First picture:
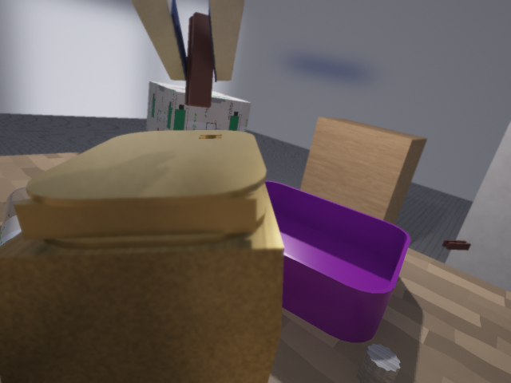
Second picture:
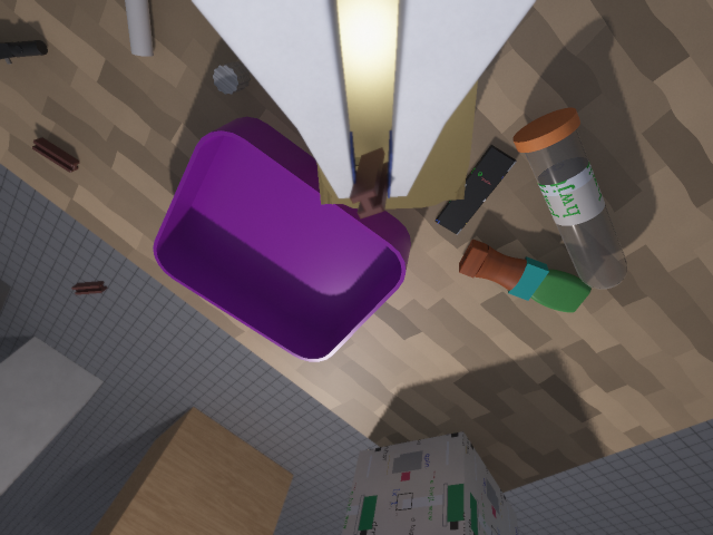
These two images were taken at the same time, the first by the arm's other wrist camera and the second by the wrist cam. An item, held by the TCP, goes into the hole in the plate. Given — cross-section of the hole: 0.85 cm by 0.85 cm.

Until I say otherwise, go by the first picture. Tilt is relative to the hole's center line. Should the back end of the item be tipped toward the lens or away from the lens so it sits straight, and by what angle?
Toward the lens, 6°
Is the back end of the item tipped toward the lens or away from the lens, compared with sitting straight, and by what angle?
Away from the lens, 6°
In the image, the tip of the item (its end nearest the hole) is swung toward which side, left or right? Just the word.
left
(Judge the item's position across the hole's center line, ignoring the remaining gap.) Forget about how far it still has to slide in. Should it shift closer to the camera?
No
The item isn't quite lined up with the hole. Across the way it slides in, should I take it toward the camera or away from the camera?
away
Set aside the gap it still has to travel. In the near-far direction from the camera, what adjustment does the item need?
Move it farther from the camera.
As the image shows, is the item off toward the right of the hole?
No
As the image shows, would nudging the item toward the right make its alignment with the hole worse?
No
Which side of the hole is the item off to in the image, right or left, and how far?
Left, 4.2 mm
